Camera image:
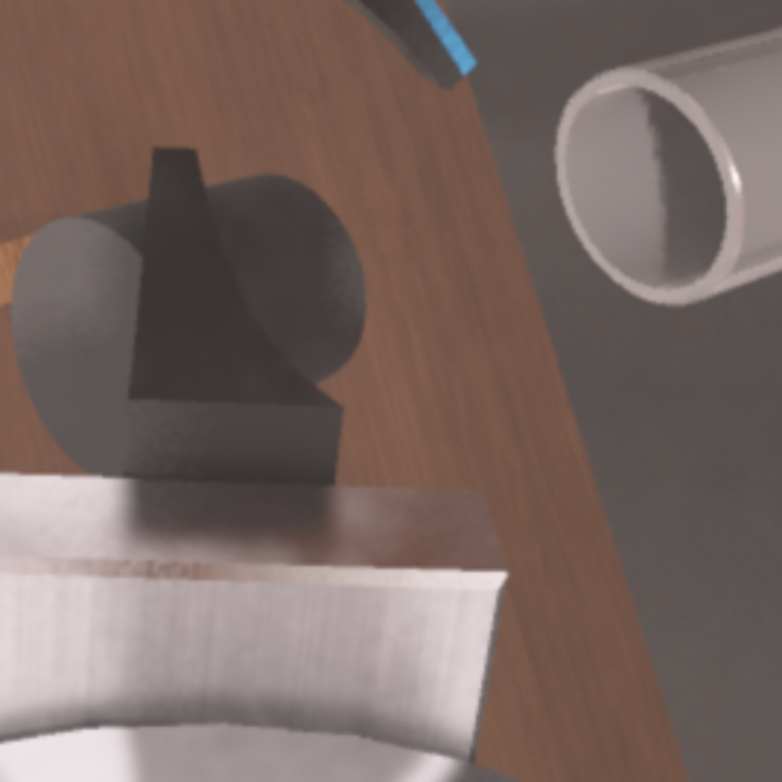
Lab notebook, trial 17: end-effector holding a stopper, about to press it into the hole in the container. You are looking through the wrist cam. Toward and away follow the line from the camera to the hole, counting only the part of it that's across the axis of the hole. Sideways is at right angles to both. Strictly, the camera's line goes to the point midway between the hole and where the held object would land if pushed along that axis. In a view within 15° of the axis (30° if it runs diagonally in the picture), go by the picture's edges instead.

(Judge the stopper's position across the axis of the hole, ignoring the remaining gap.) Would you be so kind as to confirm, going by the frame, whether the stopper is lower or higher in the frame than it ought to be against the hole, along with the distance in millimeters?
Higher, 2.0 mm
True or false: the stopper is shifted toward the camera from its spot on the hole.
False
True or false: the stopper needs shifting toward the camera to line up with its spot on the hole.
True
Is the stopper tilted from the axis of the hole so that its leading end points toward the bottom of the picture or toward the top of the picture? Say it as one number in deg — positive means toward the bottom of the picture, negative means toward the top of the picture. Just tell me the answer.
-4
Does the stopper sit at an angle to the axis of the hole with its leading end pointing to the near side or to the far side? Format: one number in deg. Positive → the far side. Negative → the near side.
+14
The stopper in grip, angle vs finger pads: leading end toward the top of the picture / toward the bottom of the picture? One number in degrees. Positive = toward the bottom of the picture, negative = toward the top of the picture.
+6
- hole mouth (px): [641, 186]
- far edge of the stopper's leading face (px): [217, 299]
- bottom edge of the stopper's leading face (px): [319, 379]
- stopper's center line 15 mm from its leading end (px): [191, 313]
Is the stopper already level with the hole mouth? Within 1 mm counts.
no
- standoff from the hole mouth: 49.4 mm
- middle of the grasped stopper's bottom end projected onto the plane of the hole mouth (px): [594, 184]
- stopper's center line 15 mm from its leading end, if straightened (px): [170, 310]
